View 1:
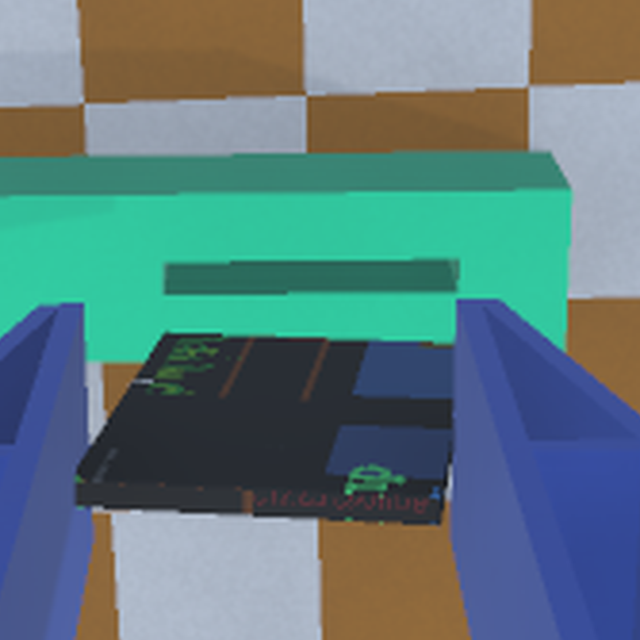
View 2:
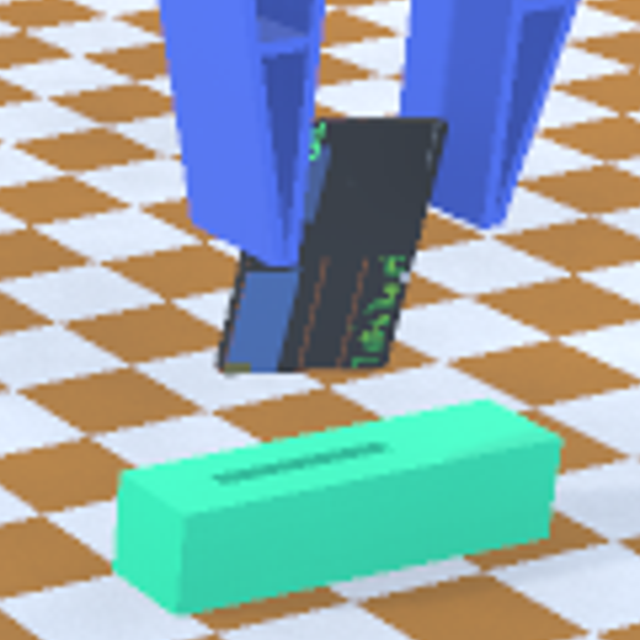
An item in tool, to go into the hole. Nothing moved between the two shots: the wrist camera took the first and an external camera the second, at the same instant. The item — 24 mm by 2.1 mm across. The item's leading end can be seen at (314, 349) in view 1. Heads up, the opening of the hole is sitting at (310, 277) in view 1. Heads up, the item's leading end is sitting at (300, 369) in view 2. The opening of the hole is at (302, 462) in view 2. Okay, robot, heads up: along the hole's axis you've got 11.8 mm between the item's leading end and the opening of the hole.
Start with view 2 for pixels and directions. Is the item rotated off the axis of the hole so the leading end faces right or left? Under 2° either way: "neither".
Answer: Left
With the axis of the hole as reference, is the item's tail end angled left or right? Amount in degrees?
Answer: 7° right
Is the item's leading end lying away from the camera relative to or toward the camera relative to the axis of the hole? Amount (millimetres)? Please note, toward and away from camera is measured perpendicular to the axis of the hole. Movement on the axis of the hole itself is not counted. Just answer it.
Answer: 2 mm away
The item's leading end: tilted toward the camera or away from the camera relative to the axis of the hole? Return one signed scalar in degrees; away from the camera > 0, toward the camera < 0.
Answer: -4
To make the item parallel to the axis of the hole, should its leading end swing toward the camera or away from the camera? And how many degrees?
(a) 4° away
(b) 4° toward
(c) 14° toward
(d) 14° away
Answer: a
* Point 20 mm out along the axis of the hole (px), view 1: (316, 355)
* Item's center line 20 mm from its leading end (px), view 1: (279, 437)
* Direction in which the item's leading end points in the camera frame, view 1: [0.17, -0.33, 0.93]
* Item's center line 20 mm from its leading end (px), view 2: (338, 215)
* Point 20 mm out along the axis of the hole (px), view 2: (318, 313)
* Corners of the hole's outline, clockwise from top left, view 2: (210, 476), (381, 441), (395, 449), (223, 484)
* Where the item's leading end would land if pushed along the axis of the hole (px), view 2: (291, 456)
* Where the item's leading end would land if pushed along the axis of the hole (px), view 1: (311, 304)
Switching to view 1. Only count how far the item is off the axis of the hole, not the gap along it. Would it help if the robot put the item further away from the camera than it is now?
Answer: No
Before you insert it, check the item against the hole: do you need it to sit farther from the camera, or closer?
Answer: Closer
